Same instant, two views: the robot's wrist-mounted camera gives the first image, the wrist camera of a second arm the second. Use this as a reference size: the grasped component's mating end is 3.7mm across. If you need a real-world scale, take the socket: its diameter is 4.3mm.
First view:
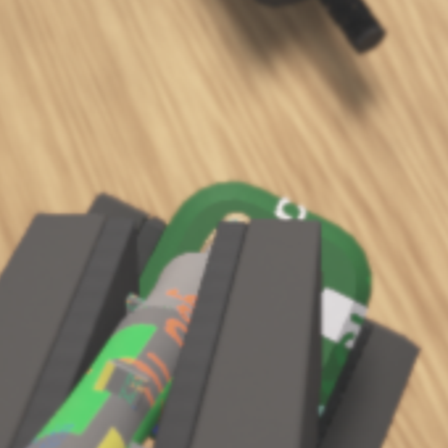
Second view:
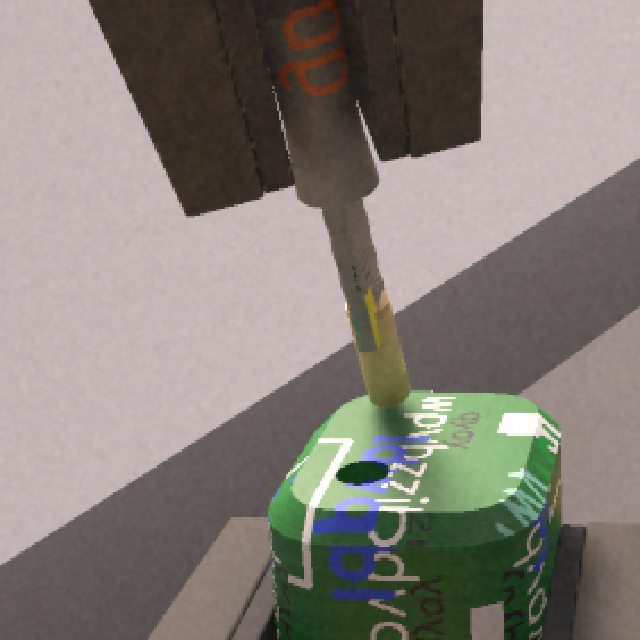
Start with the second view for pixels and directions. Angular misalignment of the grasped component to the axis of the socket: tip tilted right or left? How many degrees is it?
8° right
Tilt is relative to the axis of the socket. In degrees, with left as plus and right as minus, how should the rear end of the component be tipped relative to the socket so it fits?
-8°
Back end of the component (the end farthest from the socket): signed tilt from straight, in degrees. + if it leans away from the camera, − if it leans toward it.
-16°
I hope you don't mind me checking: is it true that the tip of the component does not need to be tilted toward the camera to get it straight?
No
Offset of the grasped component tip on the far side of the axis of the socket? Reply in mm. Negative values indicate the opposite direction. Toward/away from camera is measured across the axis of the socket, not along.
12.5
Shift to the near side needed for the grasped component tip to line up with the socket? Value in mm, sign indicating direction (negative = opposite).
12.5
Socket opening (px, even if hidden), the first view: (182, 357)
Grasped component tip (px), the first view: (237, 231)
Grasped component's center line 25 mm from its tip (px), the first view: (190, 299)
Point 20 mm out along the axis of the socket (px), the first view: (186, 371)
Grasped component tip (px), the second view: (390, 394)
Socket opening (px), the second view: (363, 472)
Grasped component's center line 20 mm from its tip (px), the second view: (344, 211)
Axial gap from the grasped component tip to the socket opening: 1.1 mm
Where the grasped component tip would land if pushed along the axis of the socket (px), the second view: (390, 405)
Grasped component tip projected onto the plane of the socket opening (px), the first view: (236, 231)
